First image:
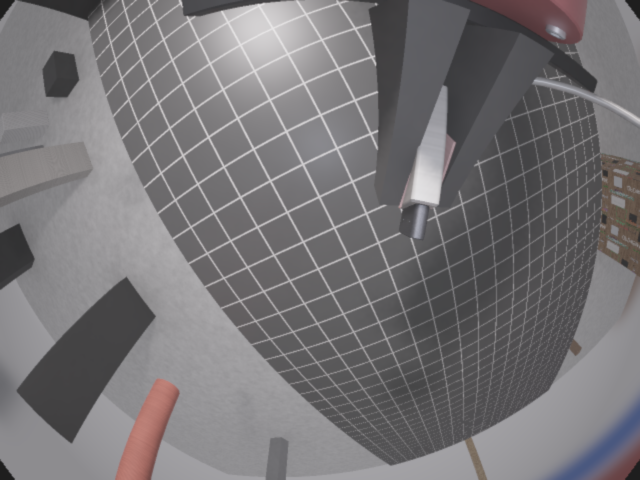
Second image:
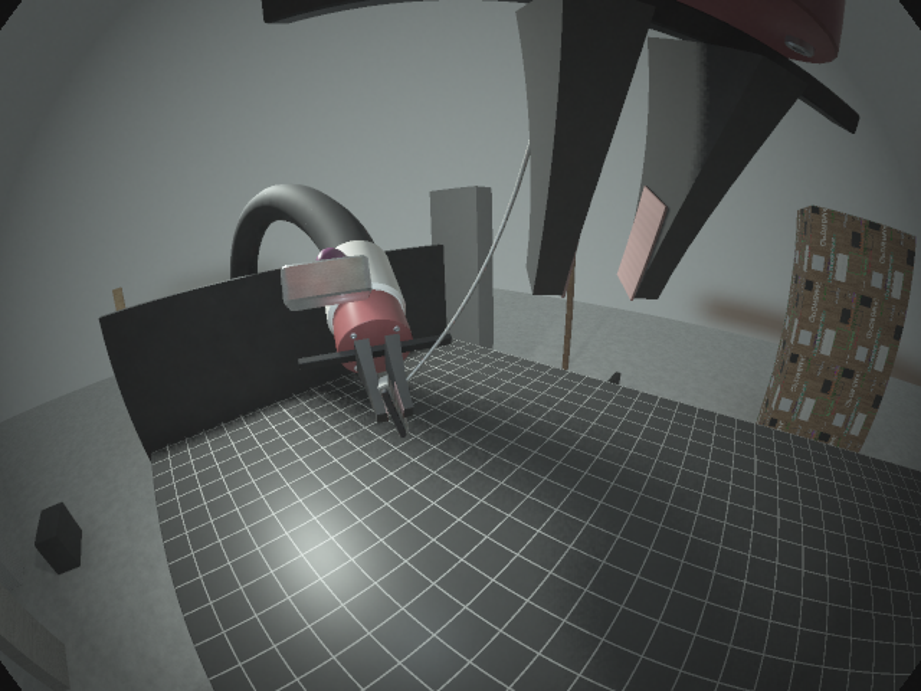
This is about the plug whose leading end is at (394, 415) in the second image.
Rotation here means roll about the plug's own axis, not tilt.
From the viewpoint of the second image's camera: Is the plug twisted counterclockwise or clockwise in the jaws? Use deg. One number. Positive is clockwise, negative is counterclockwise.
-13.3
